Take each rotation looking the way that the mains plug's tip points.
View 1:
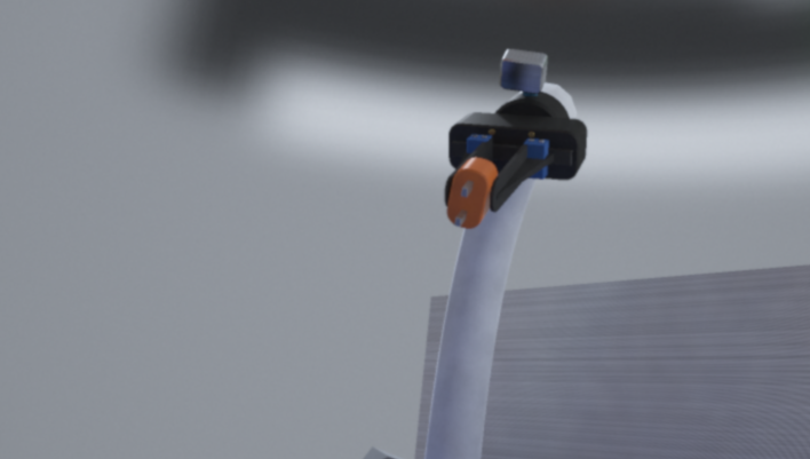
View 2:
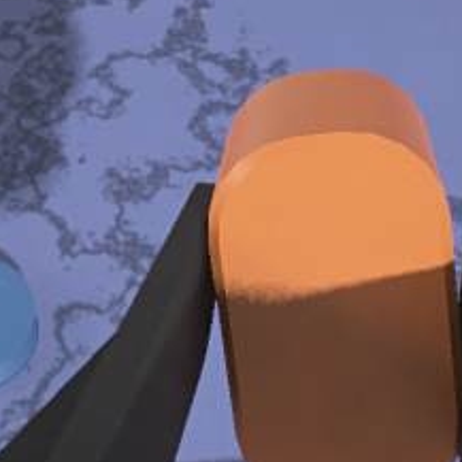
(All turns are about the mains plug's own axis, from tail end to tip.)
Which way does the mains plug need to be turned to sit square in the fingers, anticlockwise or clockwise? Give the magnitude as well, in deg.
12.3° clockwise

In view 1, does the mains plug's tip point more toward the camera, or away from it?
Toward

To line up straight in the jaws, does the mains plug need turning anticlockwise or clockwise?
Clockwise
